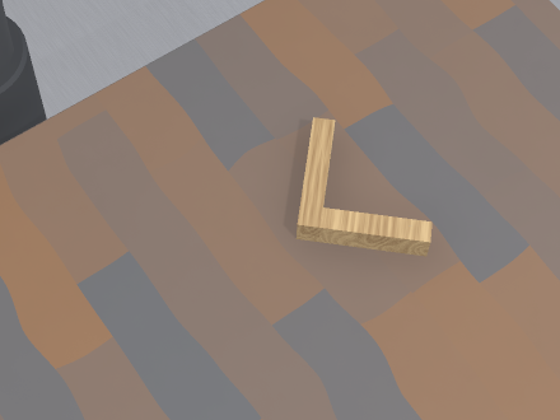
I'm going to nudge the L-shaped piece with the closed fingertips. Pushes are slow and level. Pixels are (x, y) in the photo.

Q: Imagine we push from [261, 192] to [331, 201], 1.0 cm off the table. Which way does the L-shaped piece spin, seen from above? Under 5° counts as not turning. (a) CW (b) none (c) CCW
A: b

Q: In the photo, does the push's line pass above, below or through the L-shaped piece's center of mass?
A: Through it

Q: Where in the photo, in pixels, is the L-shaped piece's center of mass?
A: [342, 202]
